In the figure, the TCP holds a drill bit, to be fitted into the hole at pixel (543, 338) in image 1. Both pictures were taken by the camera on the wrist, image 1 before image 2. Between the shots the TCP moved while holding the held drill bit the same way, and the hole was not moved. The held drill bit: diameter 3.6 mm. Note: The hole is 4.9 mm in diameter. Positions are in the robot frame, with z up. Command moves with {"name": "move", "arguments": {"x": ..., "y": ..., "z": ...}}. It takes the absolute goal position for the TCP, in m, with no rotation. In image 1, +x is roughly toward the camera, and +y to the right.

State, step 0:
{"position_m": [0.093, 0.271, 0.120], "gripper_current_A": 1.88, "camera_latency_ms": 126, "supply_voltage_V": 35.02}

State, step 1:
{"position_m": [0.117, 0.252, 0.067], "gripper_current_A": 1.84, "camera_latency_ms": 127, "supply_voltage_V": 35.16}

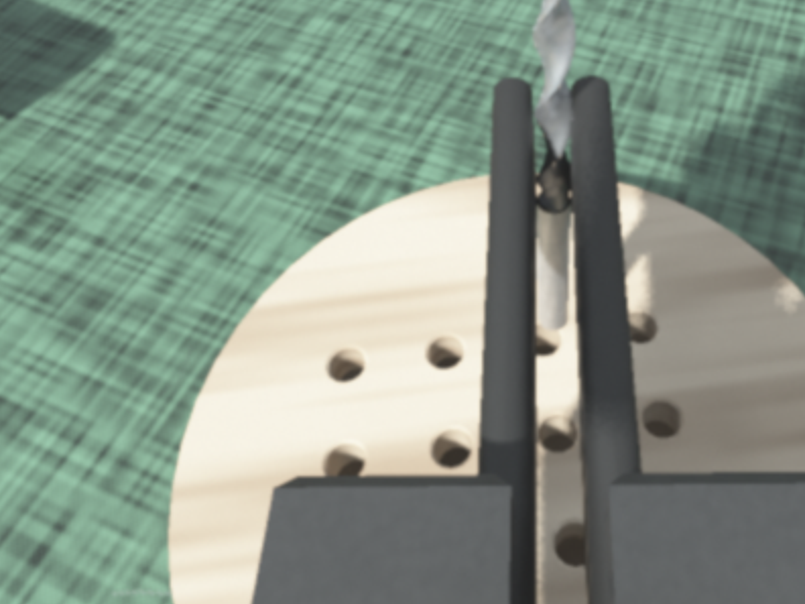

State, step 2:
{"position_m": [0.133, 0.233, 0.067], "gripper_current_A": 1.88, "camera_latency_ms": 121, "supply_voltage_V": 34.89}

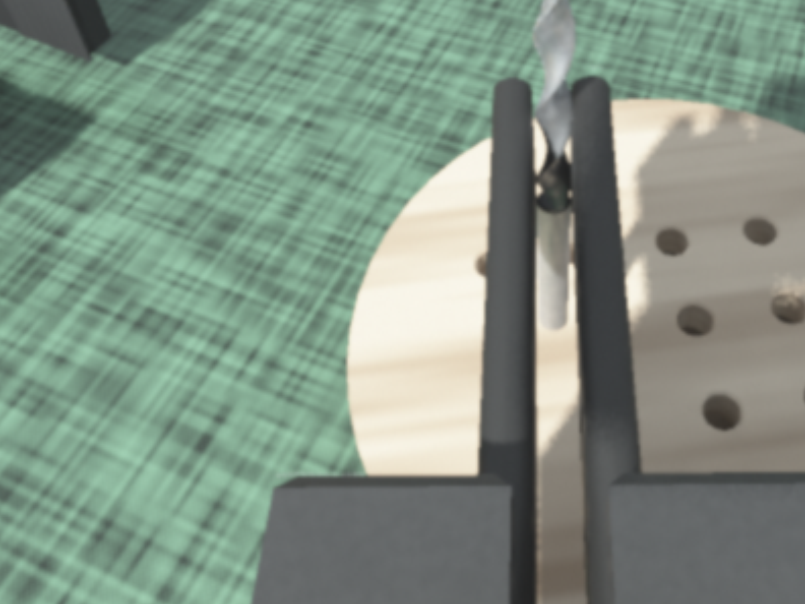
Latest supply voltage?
34.89 V

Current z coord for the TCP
0.067

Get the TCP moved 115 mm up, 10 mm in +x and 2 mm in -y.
{"name": "move", "arguments": {"x": 0.143, "y": 0.231, "z": 0.182}}

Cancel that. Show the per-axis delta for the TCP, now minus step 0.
[0.040, -0.038, -0.053]
